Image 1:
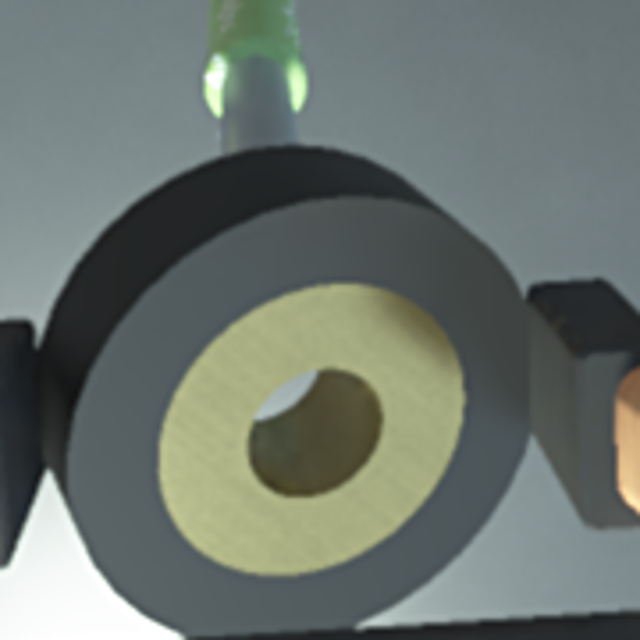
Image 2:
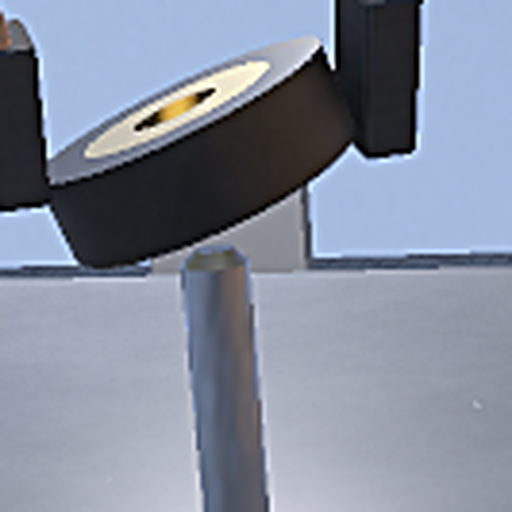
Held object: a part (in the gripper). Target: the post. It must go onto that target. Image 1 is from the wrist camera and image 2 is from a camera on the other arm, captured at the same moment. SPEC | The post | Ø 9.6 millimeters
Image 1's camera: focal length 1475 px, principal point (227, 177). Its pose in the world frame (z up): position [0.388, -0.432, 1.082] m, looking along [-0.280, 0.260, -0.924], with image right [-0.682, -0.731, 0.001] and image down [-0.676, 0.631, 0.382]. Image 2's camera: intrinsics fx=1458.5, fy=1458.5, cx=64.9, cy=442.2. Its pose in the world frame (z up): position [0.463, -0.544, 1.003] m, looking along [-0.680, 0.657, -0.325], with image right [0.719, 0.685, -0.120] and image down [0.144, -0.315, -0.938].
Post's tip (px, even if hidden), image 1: (268, 312)
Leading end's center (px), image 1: (259, 361)
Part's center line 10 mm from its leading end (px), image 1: (302, 416)
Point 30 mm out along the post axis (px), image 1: (279, 500)
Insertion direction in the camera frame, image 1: [0.00, -0.38, 0.92]
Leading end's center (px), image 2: (214, 196)
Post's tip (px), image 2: (213, 248)
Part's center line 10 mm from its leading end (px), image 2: (183, 129)
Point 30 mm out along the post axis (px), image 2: (193, 21)
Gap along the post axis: 7 mm
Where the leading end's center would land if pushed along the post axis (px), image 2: (218, 245)
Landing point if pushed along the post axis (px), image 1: (258, 324)

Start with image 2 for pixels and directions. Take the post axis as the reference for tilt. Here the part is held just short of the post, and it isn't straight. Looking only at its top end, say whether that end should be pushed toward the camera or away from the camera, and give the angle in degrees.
Away from the camera, 3°

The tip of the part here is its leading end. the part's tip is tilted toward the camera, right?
no

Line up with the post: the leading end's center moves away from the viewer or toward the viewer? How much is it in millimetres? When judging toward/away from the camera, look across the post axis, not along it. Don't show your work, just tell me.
1 mm toward

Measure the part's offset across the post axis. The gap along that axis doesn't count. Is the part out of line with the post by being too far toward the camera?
No

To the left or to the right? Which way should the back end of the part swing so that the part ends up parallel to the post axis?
Right

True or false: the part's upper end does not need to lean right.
false

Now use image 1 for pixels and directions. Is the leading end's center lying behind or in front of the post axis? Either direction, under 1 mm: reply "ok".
Behind

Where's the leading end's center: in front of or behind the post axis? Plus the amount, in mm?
1 mm behind
